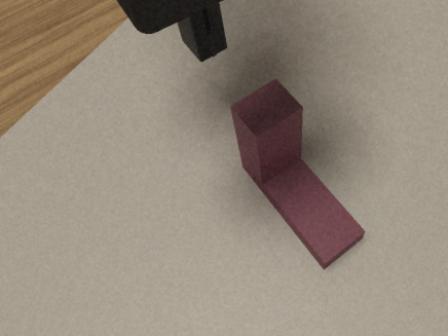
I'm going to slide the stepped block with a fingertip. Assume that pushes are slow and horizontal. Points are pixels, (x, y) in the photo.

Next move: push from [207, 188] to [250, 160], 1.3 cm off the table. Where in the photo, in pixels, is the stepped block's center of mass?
[283, 164]

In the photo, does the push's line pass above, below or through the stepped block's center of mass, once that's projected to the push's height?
Above it

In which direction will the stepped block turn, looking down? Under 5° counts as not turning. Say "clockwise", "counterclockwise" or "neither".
clockwise
